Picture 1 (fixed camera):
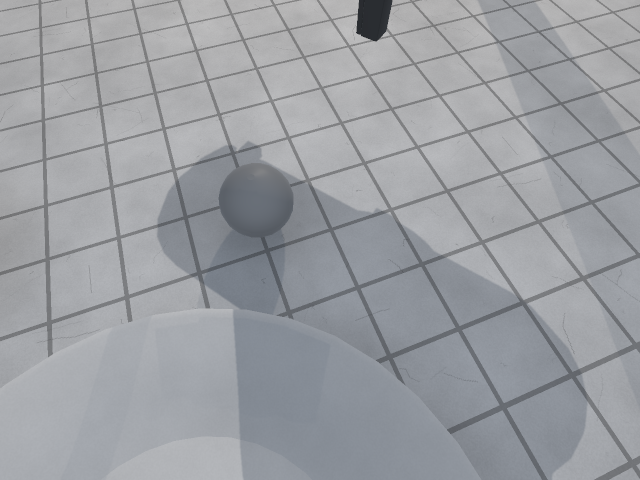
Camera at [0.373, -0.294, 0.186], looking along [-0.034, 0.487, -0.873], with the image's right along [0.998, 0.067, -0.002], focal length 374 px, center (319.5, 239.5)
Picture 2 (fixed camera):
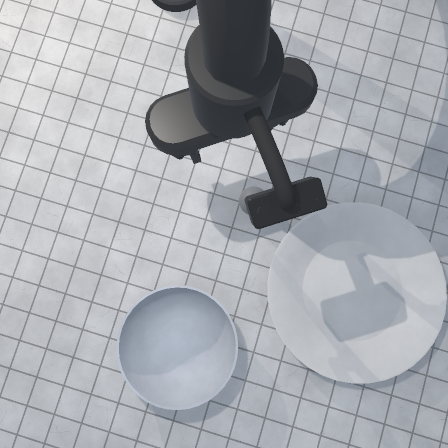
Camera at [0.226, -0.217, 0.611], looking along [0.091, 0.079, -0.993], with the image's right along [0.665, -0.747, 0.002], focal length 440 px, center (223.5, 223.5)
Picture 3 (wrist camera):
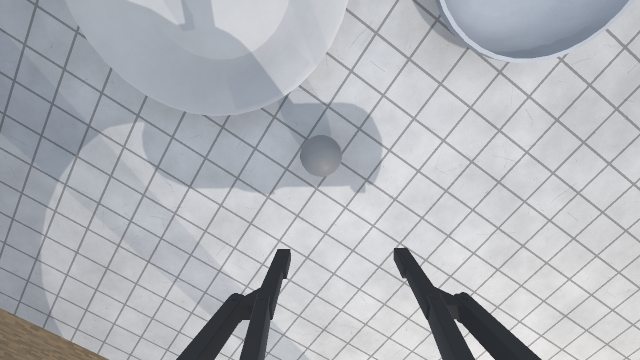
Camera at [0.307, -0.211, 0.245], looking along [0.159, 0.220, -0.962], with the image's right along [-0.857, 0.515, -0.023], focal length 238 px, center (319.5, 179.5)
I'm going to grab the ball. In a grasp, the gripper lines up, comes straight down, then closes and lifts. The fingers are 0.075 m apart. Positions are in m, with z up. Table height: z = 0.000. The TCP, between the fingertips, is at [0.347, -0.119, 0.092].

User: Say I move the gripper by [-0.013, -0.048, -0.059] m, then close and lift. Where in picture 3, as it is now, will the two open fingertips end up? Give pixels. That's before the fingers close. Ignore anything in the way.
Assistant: [283, 171] and [365, 170]

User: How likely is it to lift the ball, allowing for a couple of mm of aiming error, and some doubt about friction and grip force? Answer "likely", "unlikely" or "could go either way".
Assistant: could go either way

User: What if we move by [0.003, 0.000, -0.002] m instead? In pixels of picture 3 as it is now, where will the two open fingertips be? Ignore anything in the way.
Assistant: [287, 254] and [388, 253]

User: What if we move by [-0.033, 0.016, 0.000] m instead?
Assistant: [340, 250] and [445, 250]

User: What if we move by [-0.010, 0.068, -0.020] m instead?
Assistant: [346, 295] and [433, 295]

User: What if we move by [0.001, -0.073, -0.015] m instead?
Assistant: [239, 167] and [341, 165]
